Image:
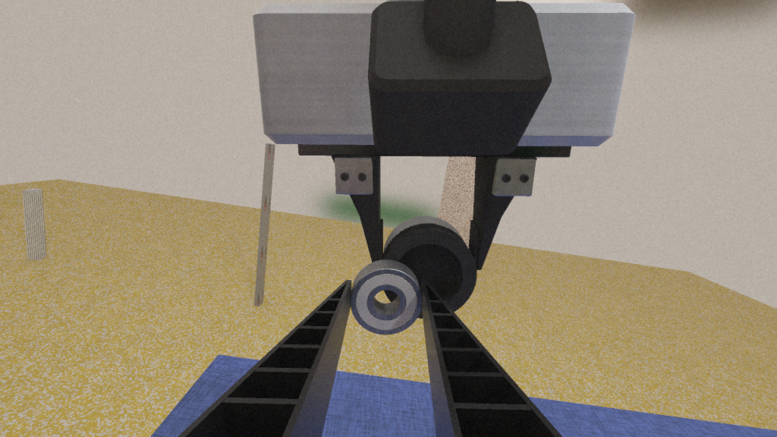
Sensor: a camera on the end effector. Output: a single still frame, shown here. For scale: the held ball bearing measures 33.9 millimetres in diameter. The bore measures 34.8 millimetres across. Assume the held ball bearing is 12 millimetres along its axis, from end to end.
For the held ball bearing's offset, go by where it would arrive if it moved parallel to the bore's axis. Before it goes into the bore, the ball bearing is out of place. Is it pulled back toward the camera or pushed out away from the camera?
Pushed out
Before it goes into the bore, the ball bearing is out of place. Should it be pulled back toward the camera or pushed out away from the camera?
Pulled back
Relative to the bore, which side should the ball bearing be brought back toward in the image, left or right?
Right
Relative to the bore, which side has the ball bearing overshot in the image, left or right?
Left
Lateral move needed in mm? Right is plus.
22.2 mm
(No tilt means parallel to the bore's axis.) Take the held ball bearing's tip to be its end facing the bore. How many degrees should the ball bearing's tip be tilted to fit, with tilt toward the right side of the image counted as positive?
3.8°
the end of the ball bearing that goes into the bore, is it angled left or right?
left
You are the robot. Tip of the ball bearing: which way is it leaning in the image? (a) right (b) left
b
